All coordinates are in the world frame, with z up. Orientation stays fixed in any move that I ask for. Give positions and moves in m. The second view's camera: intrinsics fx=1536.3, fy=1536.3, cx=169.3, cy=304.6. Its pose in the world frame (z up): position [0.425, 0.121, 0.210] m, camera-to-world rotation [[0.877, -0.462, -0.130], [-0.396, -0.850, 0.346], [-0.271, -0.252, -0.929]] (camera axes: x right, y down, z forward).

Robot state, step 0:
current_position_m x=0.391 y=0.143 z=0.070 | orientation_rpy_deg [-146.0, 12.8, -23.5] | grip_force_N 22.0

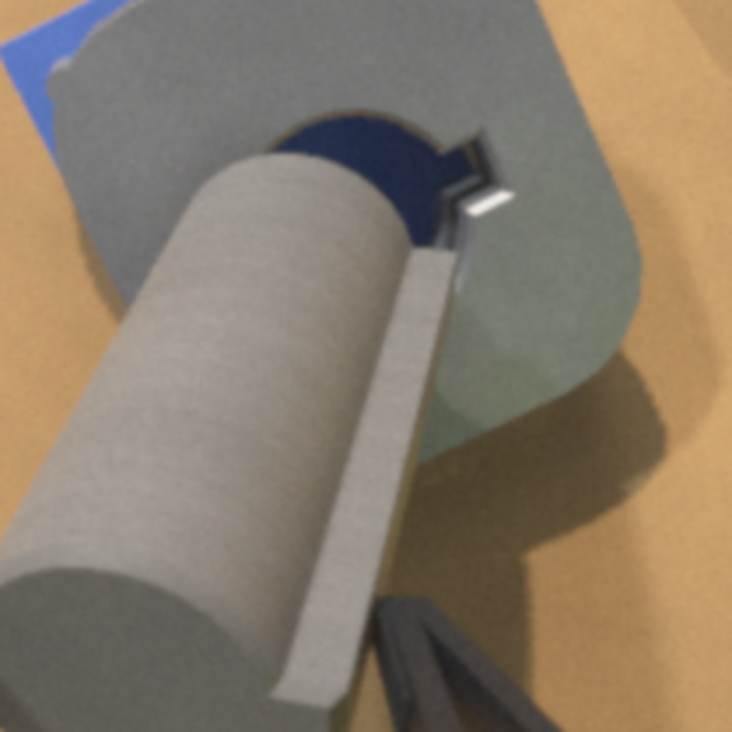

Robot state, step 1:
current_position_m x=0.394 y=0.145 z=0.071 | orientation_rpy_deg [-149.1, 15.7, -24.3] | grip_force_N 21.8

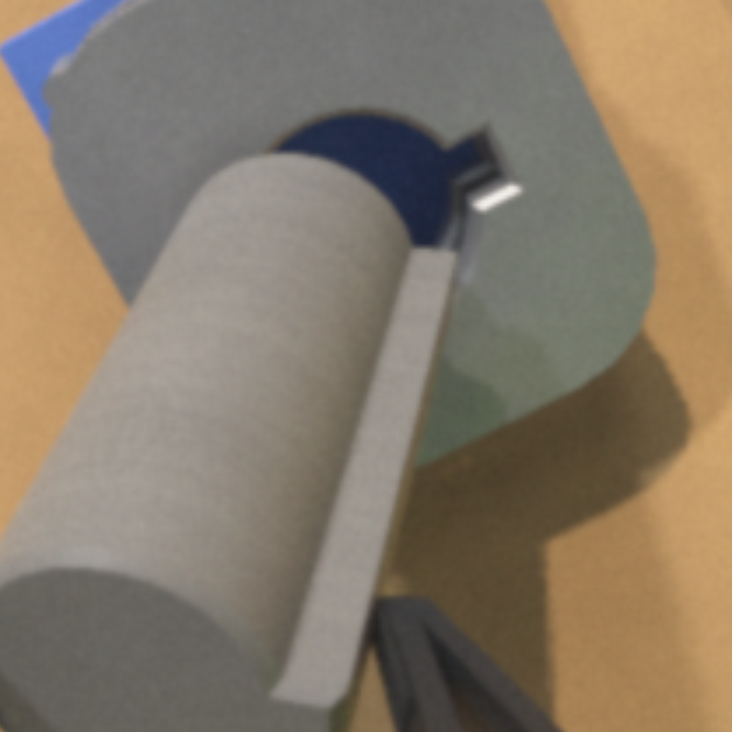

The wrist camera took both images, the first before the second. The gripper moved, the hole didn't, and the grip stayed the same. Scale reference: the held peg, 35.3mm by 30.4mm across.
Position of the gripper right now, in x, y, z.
x=0.394 y=0.145 z=0.071
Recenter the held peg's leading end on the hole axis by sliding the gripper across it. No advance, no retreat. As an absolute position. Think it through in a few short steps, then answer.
Now at x=0.394 y=0.145 z=0.071
Move by x=0.008 y=-0.002 z=-0.001
x: 0.394 + 0.008 = 0.402
y: 0.145 - 0.002 = 0.143
z: 0.071 - 0.001 = 0.070
Final answer: x=0.402 y=0.143 z=0.070
